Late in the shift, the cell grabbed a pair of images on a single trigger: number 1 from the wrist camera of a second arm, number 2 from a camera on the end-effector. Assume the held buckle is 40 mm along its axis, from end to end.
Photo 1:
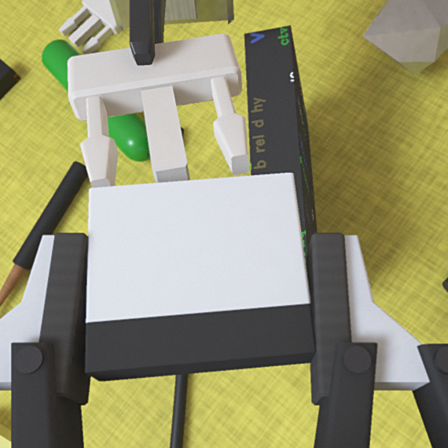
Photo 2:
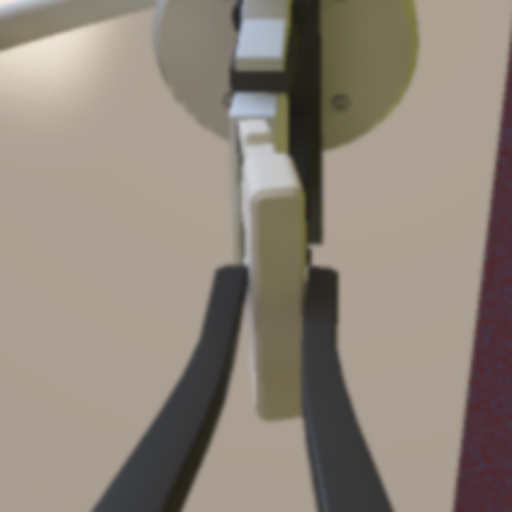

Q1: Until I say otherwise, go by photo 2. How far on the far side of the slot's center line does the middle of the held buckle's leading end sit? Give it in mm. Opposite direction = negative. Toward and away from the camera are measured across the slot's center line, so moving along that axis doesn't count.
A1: -4.4
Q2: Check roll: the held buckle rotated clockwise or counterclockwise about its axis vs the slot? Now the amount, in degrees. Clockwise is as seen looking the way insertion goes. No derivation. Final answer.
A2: 0.0 deg
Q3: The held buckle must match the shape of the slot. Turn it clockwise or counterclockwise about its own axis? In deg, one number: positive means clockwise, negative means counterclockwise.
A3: 0.0
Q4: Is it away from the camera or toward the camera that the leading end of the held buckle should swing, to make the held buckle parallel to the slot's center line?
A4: Toward
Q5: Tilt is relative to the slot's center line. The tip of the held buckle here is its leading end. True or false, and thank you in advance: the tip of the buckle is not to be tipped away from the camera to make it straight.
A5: True
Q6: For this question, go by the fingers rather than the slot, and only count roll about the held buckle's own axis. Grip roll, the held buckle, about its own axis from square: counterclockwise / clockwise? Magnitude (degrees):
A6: 0.7 deg counterclockwise
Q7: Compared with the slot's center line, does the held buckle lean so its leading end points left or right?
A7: Left
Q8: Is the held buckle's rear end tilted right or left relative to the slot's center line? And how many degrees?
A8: 10.4 deg right
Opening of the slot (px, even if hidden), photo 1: (194, 192)
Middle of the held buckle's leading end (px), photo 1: (172, 176)
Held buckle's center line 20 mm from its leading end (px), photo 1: (161, 112)
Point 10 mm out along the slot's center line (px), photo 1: (191, 150)
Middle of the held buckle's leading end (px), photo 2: (254, 196)
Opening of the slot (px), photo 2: (255, 203)
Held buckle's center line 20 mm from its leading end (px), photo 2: (266, 246)
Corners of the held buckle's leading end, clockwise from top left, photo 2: (238, 120), (266, 118), (270, 270), (243, 272)
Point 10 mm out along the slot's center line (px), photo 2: (249, 232)
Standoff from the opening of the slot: 4.4 mm
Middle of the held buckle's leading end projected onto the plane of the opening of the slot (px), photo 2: (257, 184)
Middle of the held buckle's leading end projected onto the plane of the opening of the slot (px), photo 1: (172, 195)
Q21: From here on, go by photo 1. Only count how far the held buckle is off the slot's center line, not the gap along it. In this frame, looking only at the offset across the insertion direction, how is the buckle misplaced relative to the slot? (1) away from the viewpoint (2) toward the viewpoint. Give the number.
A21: 1
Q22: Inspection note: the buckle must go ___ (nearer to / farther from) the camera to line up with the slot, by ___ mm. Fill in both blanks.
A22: Nearer to, 1.0 mm
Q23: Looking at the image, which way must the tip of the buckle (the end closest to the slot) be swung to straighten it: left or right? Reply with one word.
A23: left
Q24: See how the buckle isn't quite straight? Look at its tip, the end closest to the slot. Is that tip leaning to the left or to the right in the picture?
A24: Right
